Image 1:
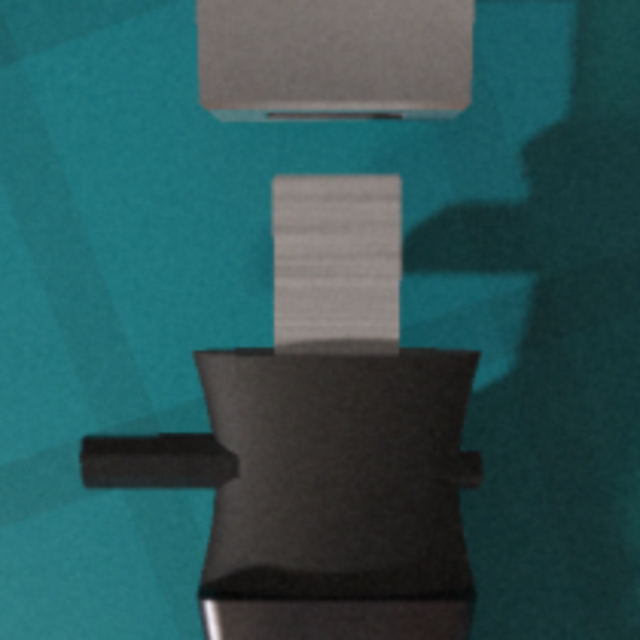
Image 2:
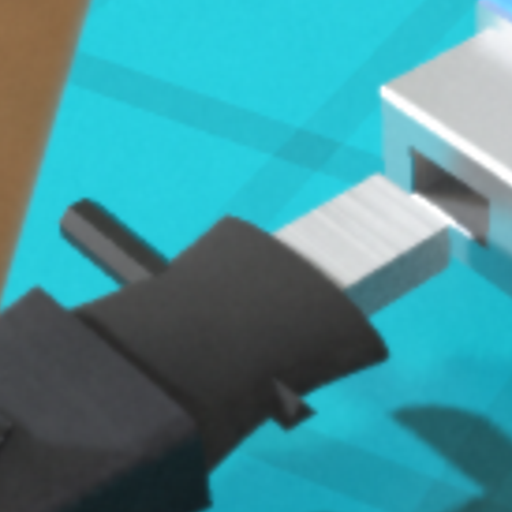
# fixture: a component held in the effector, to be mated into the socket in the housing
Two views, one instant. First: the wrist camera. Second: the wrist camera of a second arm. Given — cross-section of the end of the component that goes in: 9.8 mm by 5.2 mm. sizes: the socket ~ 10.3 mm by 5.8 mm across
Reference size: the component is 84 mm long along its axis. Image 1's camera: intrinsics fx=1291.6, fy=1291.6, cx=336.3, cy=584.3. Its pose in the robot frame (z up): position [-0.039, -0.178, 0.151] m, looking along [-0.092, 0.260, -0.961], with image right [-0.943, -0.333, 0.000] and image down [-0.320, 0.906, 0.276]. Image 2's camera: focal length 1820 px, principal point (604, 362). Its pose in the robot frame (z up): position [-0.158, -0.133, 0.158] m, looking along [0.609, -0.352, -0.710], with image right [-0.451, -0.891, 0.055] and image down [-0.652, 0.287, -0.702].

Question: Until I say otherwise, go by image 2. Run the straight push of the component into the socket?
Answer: Yes. It's lined up and straight, so push it straight in.
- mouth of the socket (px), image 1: (335, 116)
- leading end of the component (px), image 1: (337, 175)
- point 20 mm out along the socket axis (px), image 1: (335, 377)
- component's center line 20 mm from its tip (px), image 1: (336, 431)
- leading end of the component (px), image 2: (415, 218)
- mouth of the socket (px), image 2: (449, 197)
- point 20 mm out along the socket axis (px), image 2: (282, 297)
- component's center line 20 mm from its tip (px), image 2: (244, 321)
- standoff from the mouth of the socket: 4.4 mm
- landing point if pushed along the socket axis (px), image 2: (450, 198)
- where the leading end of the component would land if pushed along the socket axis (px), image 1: (337, 116)
